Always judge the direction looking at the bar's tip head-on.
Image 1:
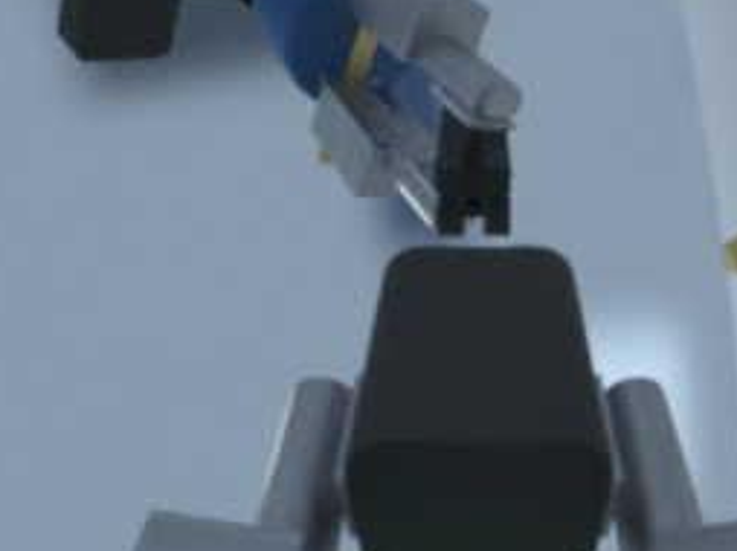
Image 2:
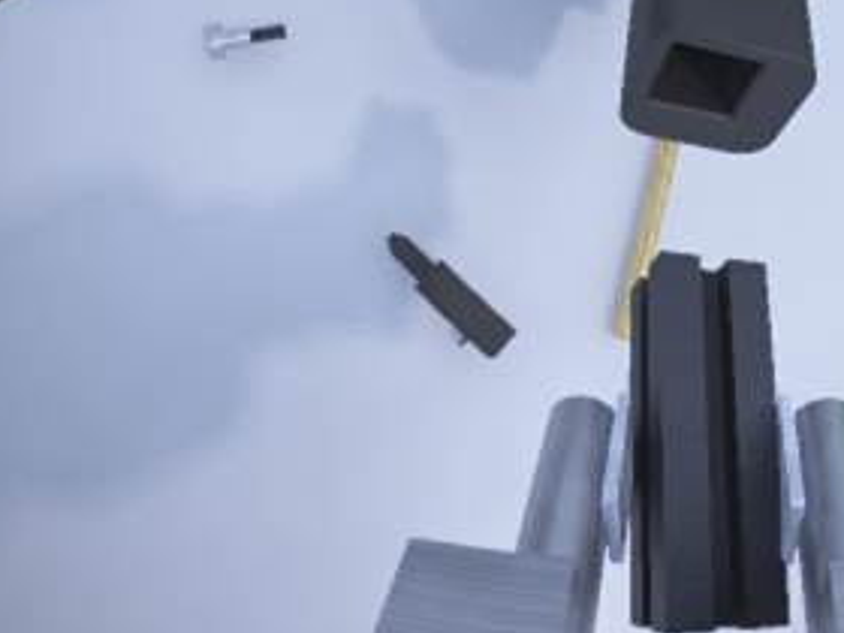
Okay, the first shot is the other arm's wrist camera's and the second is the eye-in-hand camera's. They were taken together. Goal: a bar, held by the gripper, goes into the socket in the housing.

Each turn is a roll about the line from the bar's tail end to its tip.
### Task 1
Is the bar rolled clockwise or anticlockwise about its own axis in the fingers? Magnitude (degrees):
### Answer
20° anticlockwise
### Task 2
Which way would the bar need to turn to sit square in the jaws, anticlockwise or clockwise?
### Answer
Clockwise
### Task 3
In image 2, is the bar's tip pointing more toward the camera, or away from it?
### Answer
Away
